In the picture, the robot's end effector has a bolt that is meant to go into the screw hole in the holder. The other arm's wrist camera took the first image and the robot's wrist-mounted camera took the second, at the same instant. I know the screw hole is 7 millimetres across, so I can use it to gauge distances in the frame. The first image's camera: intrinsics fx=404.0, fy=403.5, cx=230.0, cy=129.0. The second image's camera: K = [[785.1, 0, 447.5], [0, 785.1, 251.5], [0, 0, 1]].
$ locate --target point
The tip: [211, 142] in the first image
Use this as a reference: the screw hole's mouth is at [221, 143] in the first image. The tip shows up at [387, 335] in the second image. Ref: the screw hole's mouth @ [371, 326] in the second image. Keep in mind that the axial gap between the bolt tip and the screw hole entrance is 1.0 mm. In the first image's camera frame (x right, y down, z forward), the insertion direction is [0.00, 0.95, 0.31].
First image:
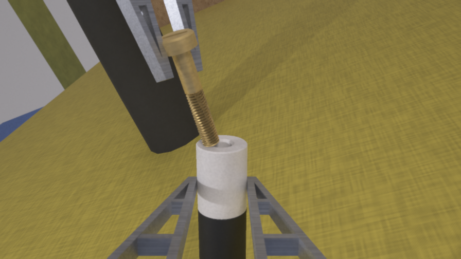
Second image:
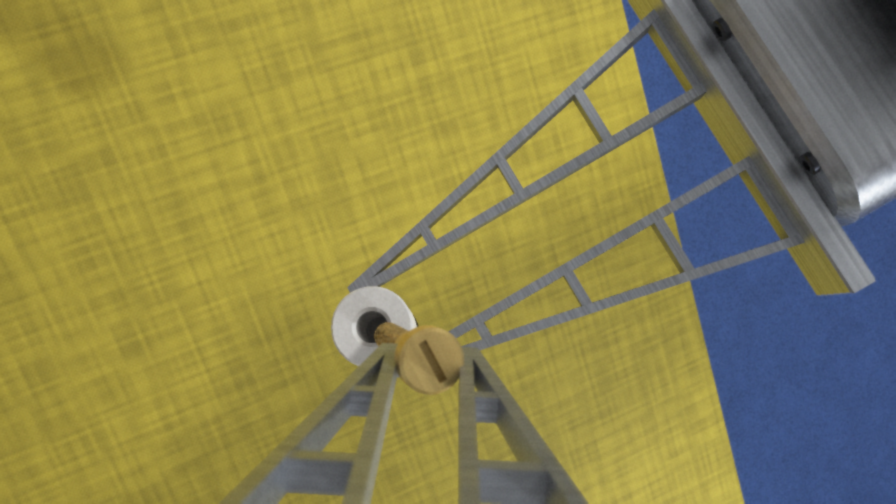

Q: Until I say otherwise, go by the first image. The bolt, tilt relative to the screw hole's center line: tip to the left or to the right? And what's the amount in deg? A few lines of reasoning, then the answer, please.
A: Tip at [211, 142]
30 mm back along its center line: [183, 60]
If it were straight, that would be at [210, 53]
The difference has a component of 26.1 px to the left
At about 3.23 px/mm, that's 26.1 / 3.23 = 8.1 mm
Its rear end leans asin(8.1 / 30) = 16° that way, so its tip points to the right
Answer: Right, 16 degrees
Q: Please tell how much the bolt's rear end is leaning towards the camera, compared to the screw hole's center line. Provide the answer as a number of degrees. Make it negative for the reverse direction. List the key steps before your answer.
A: If it were straight, the bolt would be seen about 70° from end-on
It's seen about 62° from end-on
Its rear end leans 70 - 62 = 8° nearer to the camera, so its tip points further from the camera
Answer: 8
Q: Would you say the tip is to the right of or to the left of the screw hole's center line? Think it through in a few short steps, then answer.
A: Tip at [211, 142], screw hole at [221, 143]
Gap along the axis ≈ 1.0 mm
Pushed straight in, it lands at [211, 145]
Its miss has a component of 10.3 px to the left
Scale that way ≈ 2.93 px/mm
Offset = 10.3 / 2.93 = 3.5 mm
Answer: Left
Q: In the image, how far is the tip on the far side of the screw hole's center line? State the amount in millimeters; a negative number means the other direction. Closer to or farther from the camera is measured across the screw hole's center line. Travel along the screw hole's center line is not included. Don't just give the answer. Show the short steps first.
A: Tip at [211, 142], screw hole at [221, 143]
Gap along the axis ≈ 1.0 mm
Pushed straight in, it lands at [211, 145]
Its miss has a component of 2.0 px nearer to the camera
Scale that way ≈ 1.02 px/mm
Offset = 2.0 / 1.02 = 2.0 mm
Answer: -2.0
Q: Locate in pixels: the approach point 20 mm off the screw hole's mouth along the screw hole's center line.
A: [221, 86]
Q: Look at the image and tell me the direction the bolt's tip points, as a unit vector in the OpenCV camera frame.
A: [0.26, 0.85, 0.45]
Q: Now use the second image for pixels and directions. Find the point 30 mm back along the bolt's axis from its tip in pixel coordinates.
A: [421, 355]
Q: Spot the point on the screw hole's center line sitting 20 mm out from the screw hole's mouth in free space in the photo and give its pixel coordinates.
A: [361, 322]
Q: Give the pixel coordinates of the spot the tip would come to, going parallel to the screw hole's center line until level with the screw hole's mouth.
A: [387, 335]
